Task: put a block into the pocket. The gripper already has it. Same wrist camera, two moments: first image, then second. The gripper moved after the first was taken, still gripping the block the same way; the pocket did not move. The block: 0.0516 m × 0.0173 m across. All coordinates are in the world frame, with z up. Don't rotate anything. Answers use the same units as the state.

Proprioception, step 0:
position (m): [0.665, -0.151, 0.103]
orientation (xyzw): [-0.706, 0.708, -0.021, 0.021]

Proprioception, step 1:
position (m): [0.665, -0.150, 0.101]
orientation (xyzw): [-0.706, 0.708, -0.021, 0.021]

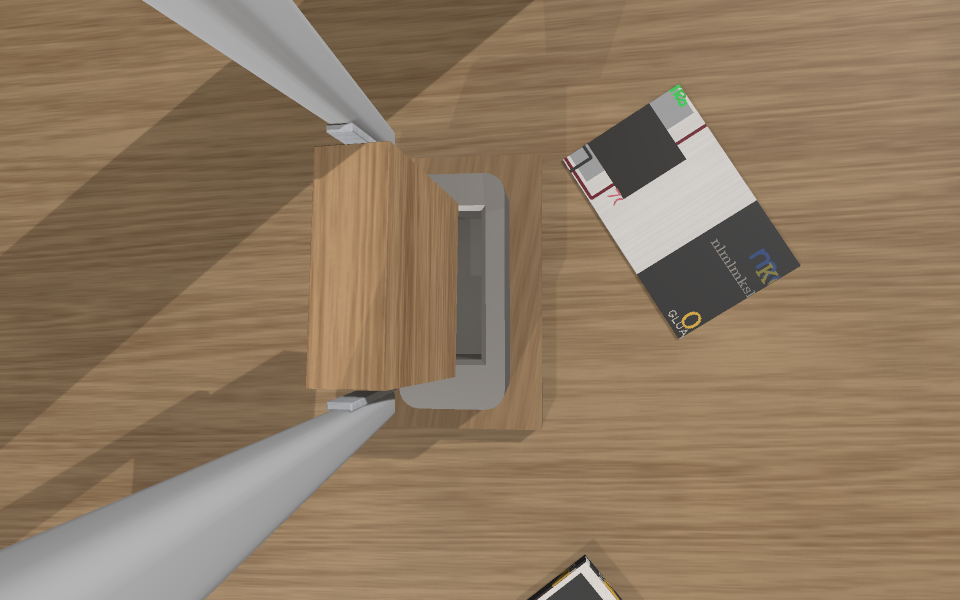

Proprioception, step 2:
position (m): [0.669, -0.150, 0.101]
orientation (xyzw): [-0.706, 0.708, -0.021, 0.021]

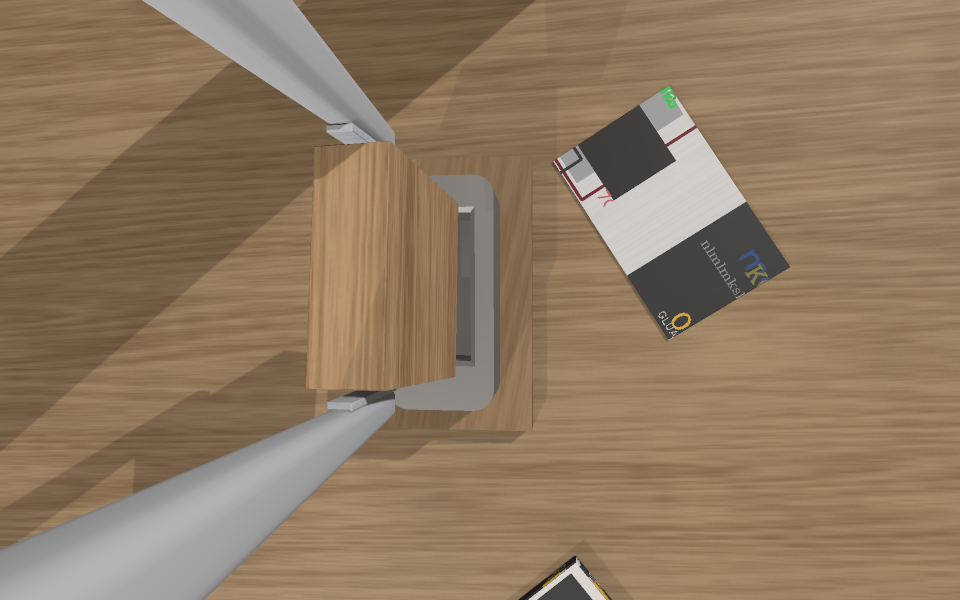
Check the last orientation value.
[-0.706, 0.708, -0.021, 0.021]
